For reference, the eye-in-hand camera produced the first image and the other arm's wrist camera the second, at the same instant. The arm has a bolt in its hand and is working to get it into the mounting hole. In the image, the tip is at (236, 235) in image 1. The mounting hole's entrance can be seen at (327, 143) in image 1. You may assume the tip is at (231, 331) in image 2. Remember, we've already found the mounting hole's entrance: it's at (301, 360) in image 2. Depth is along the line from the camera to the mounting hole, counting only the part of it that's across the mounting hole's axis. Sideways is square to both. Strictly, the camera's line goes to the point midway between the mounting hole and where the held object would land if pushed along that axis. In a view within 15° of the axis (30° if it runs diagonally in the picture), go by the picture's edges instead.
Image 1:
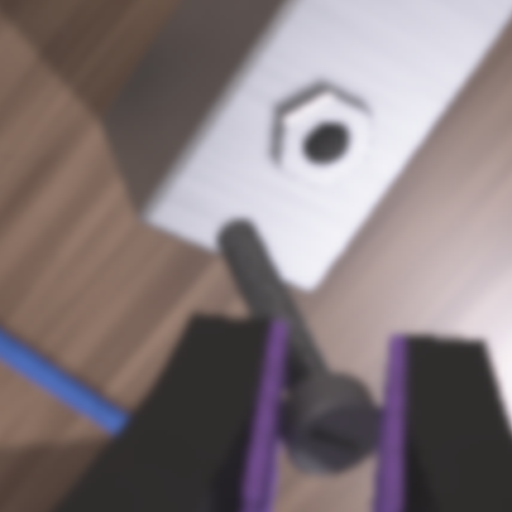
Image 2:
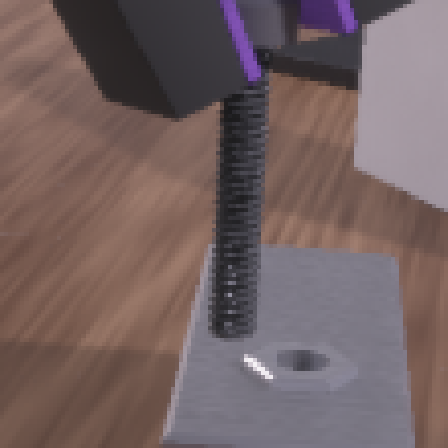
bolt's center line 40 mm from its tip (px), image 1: (335, 436)
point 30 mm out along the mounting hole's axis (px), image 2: (318, 135)
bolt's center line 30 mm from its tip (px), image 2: (245, 87)
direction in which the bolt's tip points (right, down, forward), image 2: [-0.07, 0.93, 0.35]
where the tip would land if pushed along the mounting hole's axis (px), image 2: (227, 396)
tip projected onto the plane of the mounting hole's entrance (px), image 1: (219, 200)

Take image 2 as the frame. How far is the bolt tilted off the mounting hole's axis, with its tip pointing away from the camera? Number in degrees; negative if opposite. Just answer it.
0

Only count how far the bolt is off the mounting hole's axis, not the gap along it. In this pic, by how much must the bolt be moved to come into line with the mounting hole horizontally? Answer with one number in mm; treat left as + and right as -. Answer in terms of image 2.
-9.0 mm

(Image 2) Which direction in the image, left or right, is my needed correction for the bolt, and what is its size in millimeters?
Right, 9.0 mm

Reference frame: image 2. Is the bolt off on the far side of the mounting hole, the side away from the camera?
No

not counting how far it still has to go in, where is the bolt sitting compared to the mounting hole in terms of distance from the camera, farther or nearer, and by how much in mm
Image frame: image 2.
nearer, 13.6 mm
